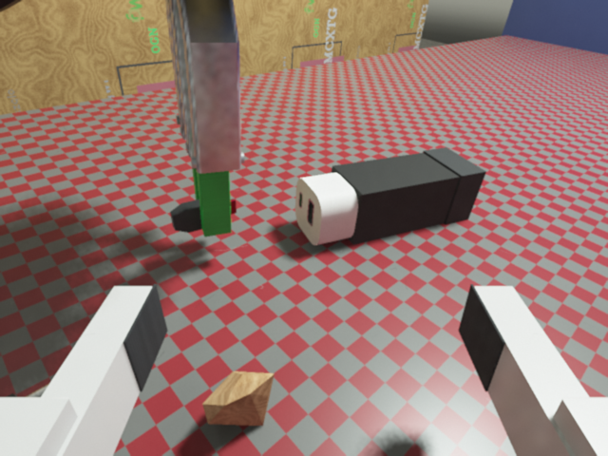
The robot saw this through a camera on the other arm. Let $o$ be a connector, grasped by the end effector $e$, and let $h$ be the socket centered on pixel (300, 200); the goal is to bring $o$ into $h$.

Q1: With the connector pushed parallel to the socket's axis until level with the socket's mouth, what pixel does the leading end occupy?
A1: (303, 194)

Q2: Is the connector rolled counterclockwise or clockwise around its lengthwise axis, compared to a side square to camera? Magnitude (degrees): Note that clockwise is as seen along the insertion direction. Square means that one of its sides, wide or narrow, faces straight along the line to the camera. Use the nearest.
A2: Can't tell exactly from this view: probably between 58° clockwise and 29° clockwise. A closer look or another angle would help.

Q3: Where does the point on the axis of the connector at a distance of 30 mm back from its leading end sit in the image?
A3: (175, 220)

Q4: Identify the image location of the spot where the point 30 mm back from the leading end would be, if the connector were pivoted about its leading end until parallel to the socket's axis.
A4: (173, 216)

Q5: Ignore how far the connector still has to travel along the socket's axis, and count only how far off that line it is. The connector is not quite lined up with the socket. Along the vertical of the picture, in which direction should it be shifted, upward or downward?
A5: Downward

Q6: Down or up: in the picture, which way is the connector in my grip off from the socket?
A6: up

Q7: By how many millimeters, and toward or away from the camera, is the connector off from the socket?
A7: 5.7 mm toward the camera.

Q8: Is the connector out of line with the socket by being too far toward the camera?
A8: Yes

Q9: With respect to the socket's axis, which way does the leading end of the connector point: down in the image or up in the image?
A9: Up

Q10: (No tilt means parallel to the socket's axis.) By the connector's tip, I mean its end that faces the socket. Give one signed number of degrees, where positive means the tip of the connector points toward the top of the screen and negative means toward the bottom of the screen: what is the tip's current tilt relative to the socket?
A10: 4

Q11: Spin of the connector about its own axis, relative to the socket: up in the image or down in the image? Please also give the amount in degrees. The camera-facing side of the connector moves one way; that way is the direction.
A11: Unclear from this view: probably between 23° up and 6° down. A closer look or another angle would help.

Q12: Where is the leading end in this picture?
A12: (235, 205)

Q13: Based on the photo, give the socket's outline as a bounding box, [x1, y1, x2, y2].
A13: [299, 192, 302, 207]

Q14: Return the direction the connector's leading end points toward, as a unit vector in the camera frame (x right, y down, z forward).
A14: [0.86, -0.26, 0.44]

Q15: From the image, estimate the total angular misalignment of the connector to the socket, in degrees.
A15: 6°
